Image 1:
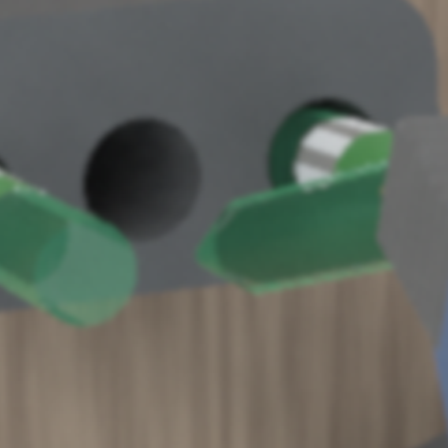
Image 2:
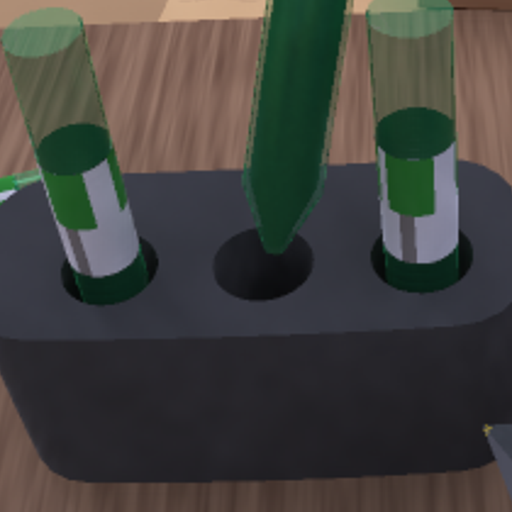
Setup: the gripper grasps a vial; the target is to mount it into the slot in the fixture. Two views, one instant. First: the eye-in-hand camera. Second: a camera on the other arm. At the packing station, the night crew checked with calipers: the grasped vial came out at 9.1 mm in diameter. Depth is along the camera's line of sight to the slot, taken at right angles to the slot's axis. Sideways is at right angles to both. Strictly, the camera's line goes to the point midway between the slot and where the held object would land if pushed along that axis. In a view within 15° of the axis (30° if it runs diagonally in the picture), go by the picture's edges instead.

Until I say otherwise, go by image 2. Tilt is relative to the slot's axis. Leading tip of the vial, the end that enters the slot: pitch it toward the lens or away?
Away
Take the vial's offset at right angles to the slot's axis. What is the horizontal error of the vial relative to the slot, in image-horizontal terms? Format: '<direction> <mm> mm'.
right 1.6 mm
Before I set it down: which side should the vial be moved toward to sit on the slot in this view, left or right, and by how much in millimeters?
Left, 1.6 millimeters
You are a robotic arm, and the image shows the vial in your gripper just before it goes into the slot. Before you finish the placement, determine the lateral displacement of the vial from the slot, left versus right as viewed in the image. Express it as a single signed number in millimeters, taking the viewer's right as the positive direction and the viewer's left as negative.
+1.6 mm
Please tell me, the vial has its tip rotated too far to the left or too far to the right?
Too far to the left.
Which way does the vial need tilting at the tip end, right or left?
Right
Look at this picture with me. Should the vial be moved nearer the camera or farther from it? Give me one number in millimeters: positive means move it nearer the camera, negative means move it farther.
-6.8 mm
